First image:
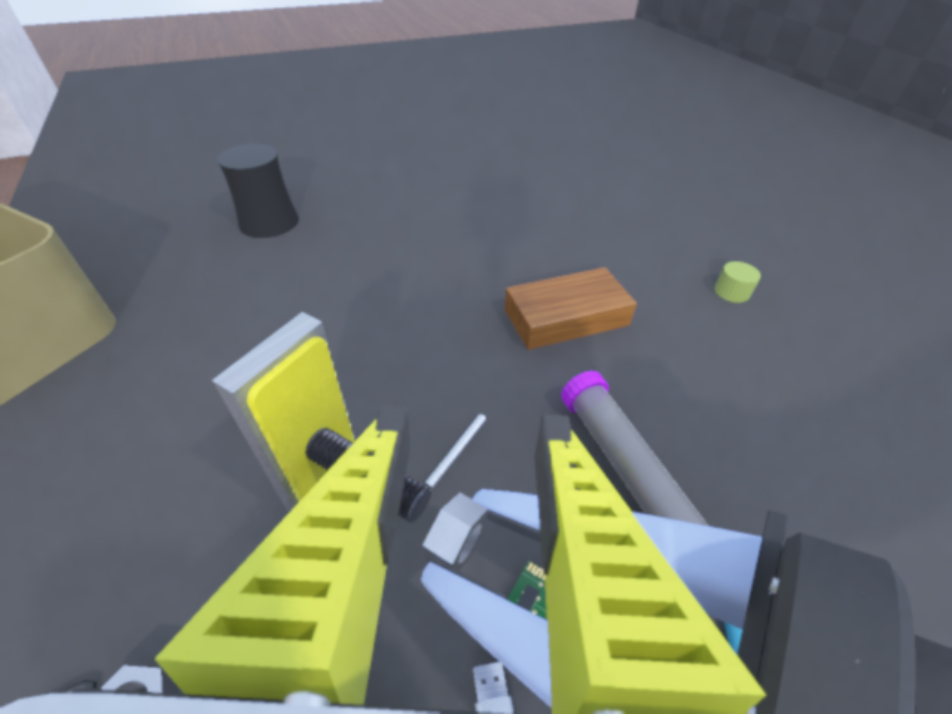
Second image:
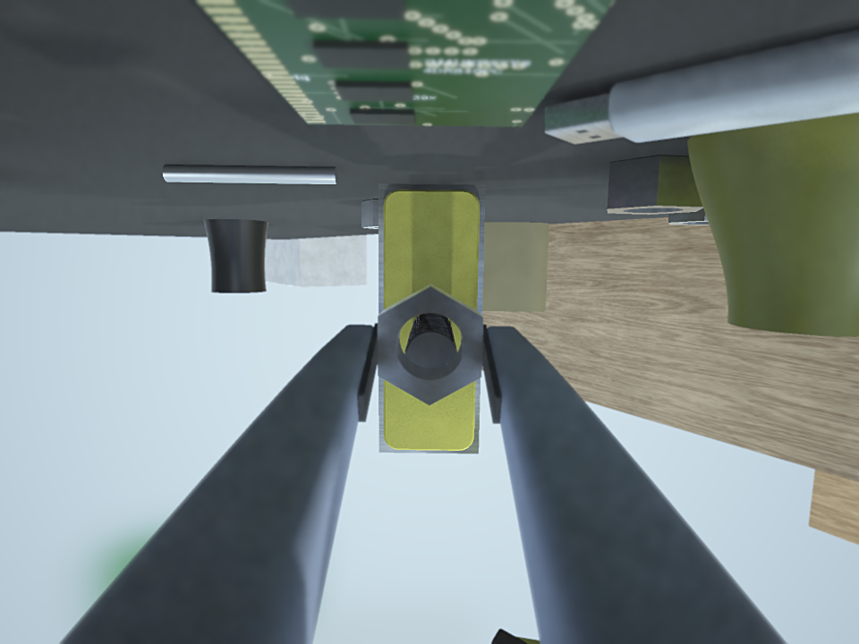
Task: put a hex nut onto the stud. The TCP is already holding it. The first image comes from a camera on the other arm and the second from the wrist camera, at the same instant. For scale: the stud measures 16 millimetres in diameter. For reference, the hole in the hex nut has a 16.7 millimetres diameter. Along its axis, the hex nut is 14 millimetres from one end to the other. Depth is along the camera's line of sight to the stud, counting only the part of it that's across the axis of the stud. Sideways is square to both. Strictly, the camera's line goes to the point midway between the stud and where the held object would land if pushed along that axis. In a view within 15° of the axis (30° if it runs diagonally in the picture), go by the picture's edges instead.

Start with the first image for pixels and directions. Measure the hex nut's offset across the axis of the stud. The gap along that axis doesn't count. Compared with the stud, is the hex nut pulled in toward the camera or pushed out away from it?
Pushed out
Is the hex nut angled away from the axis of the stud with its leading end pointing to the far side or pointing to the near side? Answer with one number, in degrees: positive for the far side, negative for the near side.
0.0
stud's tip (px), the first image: (420, 505)
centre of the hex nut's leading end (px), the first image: (442, 525)
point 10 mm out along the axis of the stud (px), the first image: (441, 518)
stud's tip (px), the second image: (431, 356)
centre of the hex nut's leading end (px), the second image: (430, 337)
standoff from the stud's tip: 9.8 mm
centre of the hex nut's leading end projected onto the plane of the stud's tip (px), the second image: (430, 332)
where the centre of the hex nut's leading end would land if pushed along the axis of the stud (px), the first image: (422, 513)
